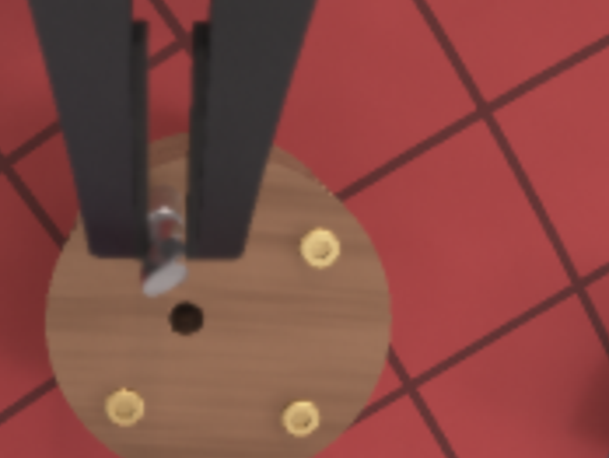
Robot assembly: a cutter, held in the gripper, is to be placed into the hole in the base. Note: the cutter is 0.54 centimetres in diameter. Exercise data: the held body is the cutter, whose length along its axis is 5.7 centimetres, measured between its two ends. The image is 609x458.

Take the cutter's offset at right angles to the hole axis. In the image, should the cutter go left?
No
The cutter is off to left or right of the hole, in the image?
Left
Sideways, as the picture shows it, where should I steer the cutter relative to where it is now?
Further right
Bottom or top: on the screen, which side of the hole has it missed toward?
top
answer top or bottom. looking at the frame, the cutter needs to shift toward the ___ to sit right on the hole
bottom
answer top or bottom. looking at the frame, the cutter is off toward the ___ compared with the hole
top
